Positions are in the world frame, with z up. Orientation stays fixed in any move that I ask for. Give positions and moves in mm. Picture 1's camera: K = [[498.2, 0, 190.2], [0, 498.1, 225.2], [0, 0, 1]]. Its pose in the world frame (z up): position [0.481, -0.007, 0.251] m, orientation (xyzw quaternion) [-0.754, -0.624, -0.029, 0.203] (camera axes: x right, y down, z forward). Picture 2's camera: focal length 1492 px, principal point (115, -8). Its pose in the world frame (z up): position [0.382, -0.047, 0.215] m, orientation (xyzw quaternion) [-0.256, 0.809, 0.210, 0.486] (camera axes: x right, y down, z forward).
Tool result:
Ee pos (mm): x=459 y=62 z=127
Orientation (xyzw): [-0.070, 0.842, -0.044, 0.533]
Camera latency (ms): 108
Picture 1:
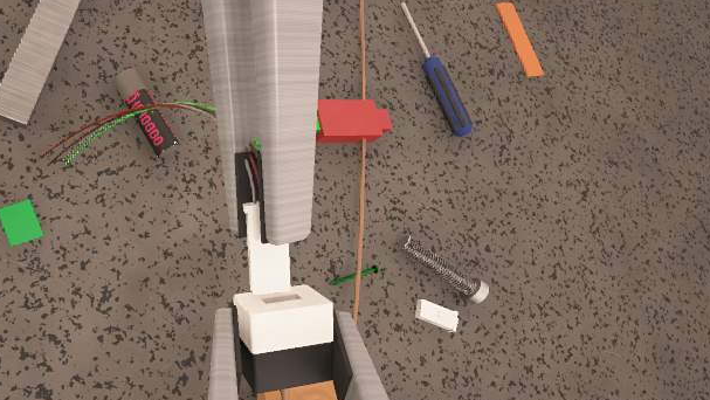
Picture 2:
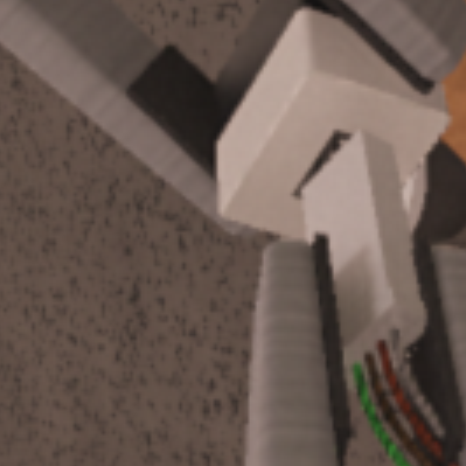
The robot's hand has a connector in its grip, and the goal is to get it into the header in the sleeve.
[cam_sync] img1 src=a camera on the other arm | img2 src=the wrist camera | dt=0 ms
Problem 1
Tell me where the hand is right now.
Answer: x=459 y=62 z=127
